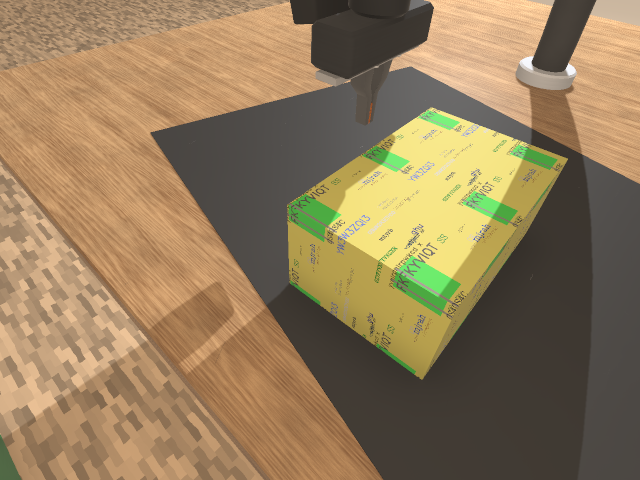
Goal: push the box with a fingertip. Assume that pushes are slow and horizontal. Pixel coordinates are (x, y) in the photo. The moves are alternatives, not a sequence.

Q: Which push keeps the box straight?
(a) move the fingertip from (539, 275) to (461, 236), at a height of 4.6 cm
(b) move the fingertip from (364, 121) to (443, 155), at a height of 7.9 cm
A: (a)

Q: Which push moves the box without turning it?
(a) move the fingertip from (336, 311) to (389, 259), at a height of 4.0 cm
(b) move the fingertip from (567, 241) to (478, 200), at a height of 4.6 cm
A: (a)
